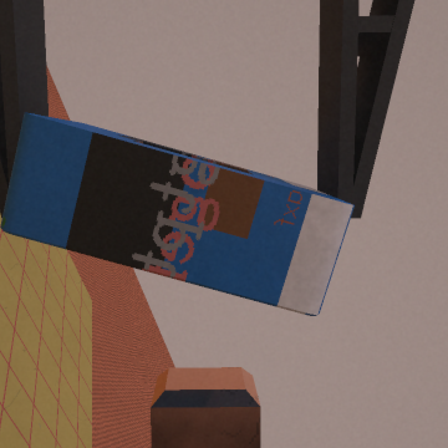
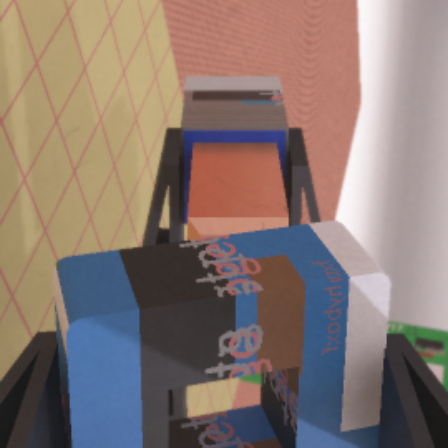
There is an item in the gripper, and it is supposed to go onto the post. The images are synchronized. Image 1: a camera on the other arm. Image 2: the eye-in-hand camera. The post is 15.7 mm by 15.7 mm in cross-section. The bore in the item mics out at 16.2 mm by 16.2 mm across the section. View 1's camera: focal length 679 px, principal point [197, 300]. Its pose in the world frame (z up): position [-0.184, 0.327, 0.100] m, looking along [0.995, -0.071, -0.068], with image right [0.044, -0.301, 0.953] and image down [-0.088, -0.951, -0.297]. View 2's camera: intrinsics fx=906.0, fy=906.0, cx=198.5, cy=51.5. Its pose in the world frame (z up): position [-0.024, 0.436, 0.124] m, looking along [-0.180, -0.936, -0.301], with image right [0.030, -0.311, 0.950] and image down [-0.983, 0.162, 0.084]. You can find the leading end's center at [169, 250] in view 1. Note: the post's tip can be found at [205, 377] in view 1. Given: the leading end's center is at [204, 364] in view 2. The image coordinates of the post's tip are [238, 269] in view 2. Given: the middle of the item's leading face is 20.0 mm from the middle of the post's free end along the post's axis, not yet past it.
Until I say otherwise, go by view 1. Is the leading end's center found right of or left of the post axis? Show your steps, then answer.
Leading end at [169, 250], post at [205, 377]
Gap along the axis ≈ 20.0 mm
Pushed straight on, it lands at [171, 384]
Its miss has a component of 33.3 px left
Scale that way ≈ 6.64 px/mm
Offset = 33.3 / 6.64 = 5.0 mm
Answer: Left
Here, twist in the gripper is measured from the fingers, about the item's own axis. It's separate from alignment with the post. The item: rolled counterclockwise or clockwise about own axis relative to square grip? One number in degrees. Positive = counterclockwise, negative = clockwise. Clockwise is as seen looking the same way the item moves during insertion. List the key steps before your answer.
Across its leading end, its midline runs from [37, 214] to [299, 286]
Square in the fingers, that would run from [36, 214] to [299, 285]
So it's rolled about 0°
Answer: 0
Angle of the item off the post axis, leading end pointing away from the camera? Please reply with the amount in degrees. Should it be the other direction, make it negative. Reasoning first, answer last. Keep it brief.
If it were straight, the item would be seen about 84° from end-on
It's seen about 81° from end-on
Its tail end leans 84 - 81 = 3° closer to the camera, so its leading end points farther from the camera
Answer: 3
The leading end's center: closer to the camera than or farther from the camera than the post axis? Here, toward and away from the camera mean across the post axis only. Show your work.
View 1: leading end at [169, 250], post at [205, 377]
View 2: leading end at [204, 364], post at [238, 269]
Let g be the gap along the axis, d the offset away from view 1's camera, and s the offset to the right in view 1
s ≈ -5.0 mm
In view 1 it looks 18.2 mm out along the axis: 0.96 g + 0.29 d + 0.01 s = 18.2
In view 2 it looks 12.3 mm out along the axis: 0.48 g - 0.88 d + 0.01 s = 12.3
Solving: g = 20.0 mm, d = -3.1 mm
Answer: Closer
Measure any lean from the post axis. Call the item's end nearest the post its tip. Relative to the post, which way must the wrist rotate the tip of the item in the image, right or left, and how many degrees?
Right, 16 degrees
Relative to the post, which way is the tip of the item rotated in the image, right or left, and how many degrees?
Left, 16 degrees
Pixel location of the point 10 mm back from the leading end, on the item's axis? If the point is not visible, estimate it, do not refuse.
[187, 182]
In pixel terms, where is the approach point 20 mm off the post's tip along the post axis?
[203, 247]
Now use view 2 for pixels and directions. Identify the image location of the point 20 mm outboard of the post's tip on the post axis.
[241, 343]
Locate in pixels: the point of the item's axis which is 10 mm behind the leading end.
[225, 414]
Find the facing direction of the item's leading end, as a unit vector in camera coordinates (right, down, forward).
[-0.26, -0.30, 0.92]
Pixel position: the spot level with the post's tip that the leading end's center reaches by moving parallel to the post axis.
[206, 288]
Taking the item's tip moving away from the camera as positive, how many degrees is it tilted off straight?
-3°
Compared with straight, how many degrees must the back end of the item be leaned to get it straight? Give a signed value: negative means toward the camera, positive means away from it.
-3°
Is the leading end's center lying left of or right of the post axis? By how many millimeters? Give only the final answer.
Left, 5.0 mm
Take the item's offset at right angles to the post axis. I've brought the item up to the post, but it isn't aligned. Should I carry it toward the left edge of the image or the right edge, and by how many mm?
The right edge, 5.0 mm
